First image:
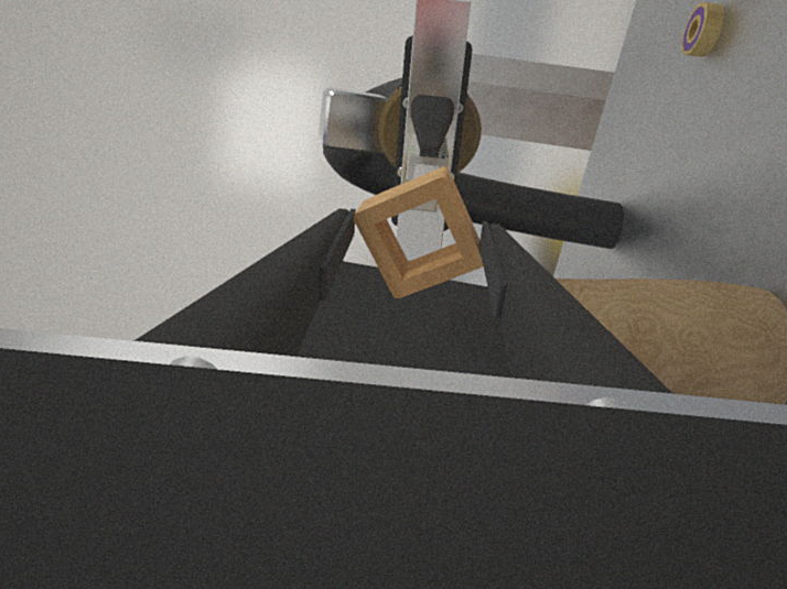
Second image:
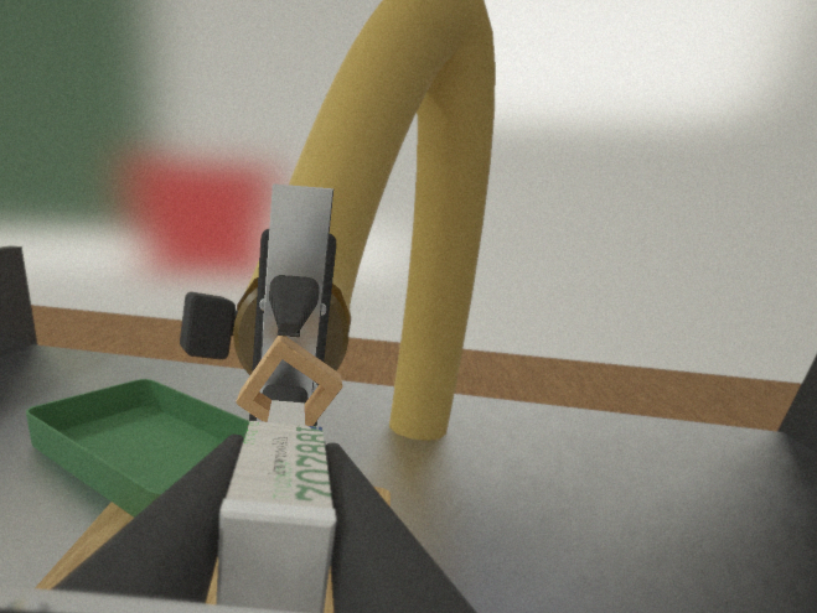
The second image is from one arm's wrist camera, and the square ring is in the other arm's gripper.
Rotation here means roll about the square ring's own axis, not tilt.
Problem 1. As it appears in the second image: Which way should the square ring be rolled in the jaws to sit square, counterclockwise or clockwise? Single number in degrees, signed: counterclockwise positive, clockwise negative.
30.2

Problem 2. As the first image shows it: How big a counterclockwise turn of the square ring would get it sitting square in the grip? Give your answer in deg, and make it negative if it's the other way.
-30.2

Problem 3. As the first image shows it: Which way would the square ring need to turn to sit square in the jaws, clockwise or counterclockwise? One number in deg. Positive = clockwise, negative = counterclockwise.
30.2

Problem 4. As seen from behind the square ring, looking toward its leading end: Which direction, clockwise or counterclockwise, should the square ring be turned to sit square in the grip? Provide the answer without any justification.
clockwise
